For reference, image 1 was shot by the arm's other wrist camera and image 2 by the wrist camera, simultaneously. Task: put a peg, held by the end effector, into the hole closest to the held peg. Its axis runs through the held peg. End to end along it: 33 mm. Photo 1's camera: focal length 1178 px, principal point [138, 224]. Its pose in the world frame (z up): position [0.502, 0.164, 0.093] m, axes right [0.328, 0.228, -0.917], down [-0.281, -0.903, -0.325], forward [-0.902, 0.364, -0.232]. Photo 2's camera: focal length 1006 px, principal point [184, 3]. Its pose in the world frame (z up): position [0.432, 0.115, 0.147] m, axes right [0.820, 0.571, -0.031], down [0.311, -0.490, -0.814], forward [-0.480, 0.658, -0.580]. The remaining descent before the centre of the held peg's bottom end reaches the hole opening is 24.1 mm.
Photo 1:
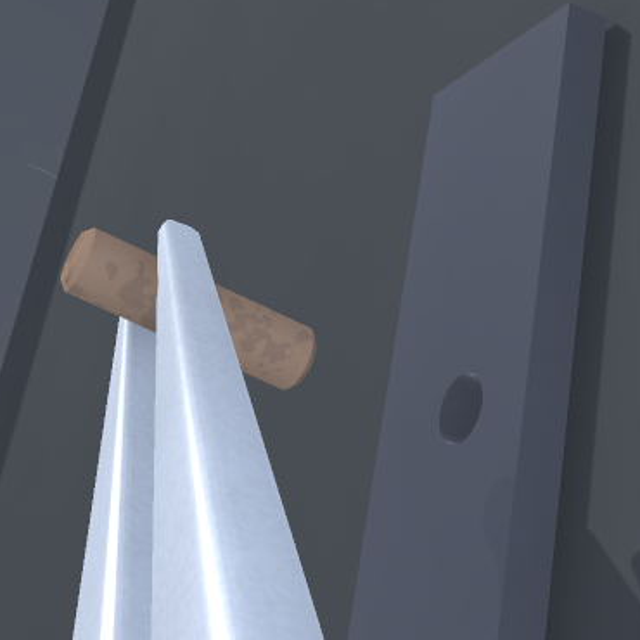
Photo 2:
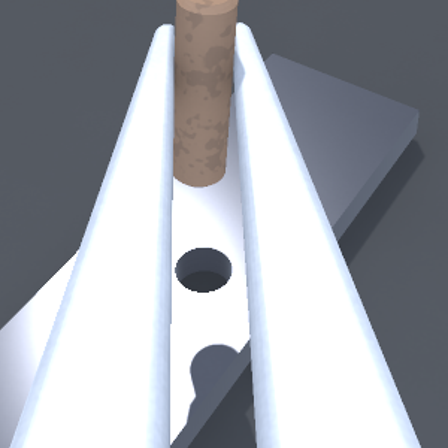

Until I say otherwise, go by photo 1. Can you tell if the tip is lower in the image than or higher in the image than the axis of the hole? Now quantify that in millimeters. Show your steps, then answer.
Tip at [302, 361], hole at [460, 408]
Gap along the axis ≈ 24.1 mm
Pushed straight in, it lands at [459, 414]
Its miss has a component of 5.8 px toward the bottom of the picture
Scale that way ≈ 7.39 px/mm
Offset = 5.8 / 7.39 = 0.8 mm
So: Lower, 0.8 mm
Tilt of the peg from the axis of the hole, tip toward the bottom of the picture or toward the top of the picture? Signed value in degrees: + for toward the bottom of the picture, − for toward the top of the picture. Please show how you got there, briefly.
Tip at [302, 361]
30 mm back along its center line: [97, 267]
If it were straight, that would be at [89, 289]
The difference has a component of 23.4 px toward the top of the picture
At about 8.0 px/mm, that's 23.4 / 8.0 = 2.9 mm
Its rear end leans asin(2.9 / 30) = 6° that way, so its tip points toward the bottom of the picture
So: +6
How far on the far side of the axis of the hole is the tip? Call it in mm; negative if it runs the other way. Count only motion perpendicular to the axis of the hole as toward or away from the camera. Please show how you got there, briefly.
Photo 1: tip at [302, 361], hole at [460, 408]
Photo 2: tip at [197, 173], hole at [203, 269]
Let g be the gap along the axis, d the offset away from photo 1's camera, and s the offset downward in photo 1
s ≈ 0.8 mm
In photo 1 it looks 20.6 mm out along the axis: 0.86 g + 0.51 d = 20.6
In photo 2 it looks -0.5 mm across the axis (right is positive): -0.59 d - 0.8 s = -0.5
Solving: g = 24.1 mm, d = -0.2 mm
So: -0.2
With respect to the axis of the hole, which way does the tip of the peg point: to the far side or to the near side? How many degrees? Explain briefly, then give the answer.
If it were straight, the peg would be seen about 67° from end-on
It's seen about 68° from end-on
Its rear end leans 68 - 67 = 1° to the far side, so its tip points to the near side
So: Near side, 1°
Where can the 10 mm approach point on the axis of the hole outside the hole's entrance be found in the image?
[396, 387]
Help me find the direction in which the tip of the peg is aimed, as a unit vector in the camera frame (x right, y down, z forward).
[0.89, 0.42, 0.21]
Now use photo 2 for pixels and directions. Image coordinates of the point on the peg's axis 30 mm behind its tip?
[206, 13]
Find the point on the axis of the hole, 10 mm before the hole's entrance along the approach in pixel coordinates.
[202, 230]
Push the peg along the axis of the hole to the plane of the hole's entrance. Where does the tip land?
[200, 272]
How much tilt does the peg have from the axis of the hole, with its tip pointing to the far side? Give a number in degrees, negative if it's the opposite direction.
-4
